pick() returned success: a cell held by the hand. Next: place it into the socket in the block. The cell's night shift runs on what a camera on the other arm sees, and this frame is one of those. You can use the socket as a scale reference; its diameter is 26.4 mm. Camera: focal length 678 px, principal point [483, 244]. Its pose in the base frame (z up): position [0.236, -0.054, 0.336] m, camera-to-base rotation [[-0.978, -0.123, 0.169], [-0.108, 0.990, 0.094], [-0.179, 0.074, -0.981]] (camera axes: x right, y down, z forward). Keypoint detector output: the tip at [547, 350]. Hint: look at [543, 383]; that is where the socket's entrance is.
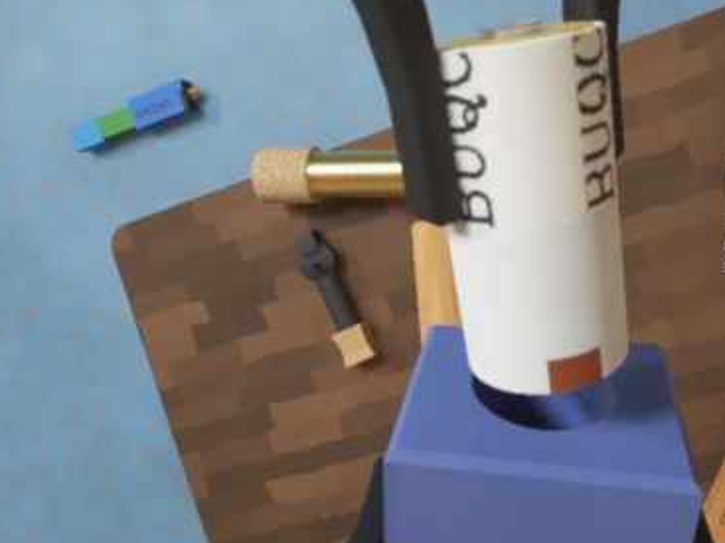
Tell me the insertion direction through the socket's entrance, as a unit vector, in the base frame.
[0.00, 0.95, -0.32]
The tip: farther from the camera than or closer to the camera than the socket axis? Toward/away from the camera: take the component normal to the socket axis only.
closer
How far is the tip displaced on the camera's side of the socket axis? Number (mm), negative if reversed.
8.1
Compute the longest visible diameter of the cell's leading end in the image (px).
159 px
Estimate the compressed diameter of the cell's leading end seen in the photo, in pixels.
81 px
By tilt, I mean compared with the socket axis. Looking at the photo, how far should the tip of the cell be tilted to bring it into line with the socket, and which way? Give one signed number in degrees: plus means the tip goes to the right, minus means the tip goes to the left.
-11.0°
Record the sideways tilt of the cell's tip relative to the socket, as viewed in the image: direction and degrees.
Right, 11.0°
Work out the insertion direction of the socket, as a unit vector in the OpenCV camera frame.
[-0.05, 0.91, 0.40]
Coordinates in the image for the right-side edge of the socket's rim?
[617, 392]
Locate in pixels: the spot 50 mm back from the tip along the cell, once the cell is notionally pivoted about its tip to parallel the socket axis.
[579, 33]
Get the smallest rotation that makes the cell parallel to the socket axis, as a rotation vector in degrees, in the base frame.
[-1, -4, -11]
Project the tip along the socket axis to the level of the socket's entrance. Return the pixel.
[541, 411]
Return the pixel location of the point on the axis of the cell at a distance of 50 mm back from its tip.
[509, 34]
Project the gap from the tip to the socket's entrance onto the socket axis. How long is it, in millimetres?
12.2 mm
